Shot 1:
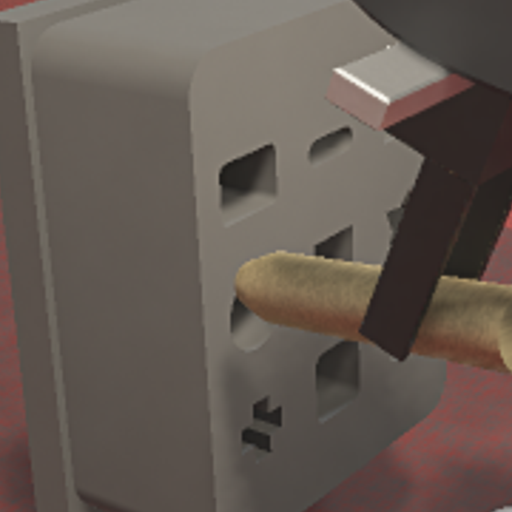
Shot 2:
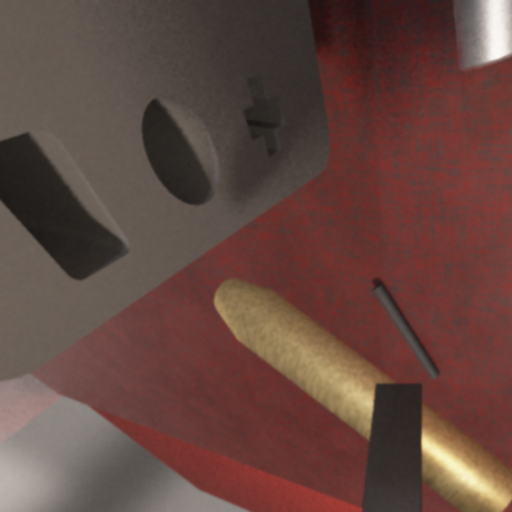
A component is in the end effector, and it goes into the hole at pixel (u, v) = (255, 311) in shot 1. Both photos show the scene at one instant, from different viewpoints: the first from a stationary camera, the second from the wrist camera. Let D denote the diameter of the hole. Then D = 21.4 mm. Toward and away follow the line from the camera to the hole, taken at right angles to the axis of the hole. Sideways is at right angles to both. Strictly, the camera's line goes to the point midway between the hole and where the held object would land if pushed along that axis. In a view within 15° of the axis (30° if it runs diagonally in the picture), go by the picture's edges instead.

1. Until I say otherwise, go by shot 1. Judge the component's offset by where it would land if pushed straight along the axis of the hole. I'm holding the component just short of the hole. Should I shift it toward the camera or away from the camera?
I should shift it away from the camera.
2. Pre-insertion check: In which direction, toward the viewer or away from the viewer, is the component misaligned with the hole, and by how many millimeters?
Toward the viewer, 30.6 mm
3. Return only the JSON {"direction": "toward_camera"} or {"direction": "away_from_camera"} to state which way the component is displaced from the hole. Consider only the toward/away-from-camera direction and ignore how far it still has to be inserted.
{"direction": "toward_camera"}
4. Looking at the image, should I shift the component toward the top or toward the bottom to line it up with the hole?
Shift it toward the bottom of the image.
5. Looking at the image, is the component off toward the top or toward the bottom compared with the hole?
It's off toward the top of the image.
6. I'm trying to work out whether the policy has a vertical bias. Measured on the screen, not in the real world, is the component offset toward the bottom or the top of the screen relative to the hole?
Top
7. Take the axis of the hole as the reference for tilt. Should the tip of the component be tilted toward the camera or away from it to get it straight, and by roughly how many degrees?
Toward the camera, 19°
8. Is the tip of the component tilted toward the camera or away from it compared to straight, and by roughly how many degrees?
Away from the camera, 19°
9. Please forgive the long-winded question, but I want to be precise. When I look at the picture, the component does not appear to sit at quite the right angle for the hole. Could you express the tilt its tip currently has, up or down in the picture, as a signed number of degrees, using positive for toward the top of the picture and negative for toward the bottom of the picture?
-2°
